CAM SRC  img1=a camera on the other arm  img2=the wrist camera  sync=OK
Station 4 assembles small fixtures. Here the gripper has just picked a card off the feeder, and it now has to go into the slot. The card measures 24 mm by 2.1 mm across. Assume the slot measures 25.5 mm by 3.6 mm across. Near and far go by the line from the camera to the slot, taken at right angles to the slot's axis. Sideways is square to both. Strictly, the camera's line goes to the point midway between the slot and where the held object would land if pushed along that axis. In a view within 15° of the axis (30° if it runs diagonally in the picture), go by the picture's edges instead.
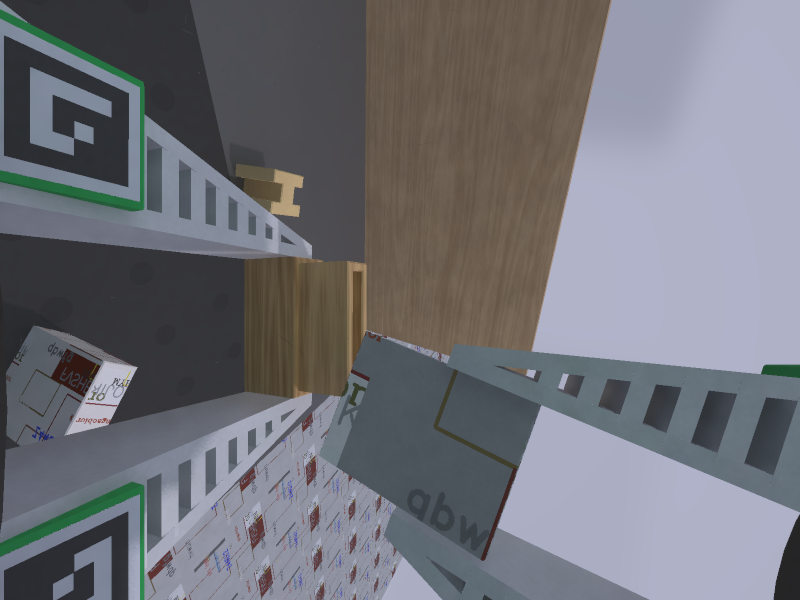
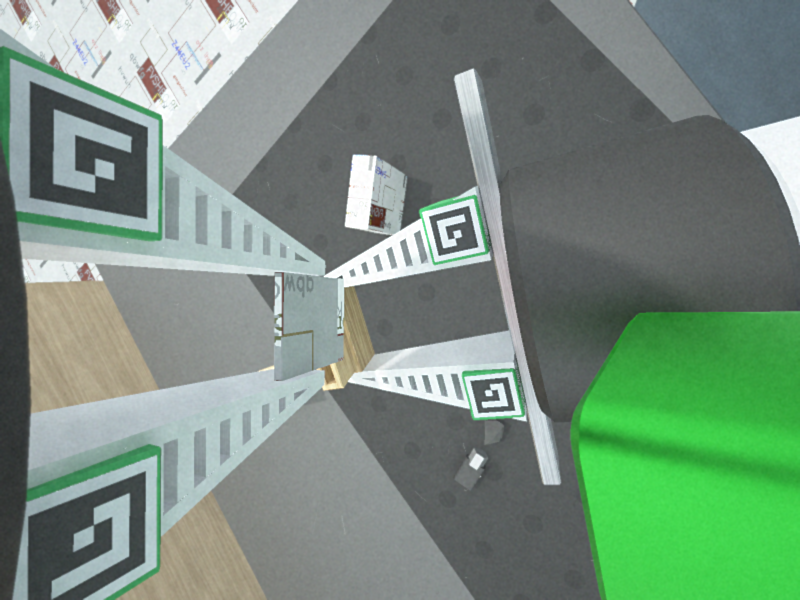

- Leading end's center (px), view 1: [345, 392]
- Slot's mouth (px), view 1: [358, 328]
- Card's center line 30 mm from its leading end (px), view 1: [500, 473]
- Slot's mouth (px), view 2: [319, 350]
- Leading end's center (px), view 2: [340, 319]
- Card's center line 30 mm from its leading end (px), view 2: [283, 325]
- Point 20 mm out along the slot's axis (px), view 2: [289, 379]
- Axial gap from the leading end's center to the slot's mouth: 0.65 cm
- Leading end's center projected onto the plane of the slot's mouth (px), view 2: [348, 312]
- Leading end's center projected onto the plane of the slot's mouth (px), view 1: [316, 388]
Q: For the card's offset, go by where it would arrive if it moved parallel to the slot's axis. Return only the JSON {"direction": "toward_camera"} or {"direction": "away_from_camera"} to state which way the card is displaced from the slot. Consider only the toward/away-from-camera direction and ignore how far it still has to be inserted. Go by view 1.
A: {"direction": "toward_camera"}
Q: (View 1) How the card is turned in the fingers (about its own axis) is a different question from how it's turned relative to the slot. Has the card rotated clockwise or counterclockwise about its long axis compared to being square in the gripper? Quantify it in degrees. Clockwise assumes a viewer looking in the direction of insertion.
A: 0°
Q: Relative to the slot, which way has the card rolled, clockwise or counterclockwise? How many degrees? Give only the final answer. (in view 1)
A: Clockwise, 12°
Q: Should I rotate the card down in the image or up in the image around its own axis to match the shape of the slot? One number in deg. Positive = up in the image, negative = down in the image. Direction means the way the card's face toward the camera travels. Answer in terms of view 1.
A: -12
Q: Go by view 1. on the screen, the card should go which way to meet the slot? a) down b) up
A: b
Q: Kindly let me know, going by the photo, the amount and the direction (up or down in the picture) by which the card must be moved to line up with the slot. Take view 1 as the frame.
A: Up, 13.0 mm
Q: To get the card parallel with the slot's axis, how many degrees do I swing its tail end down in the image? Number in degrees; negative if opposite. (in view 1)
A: -17
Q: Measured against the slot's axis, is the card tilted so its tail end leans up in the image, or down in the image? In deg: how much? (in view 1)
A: Down, 17°
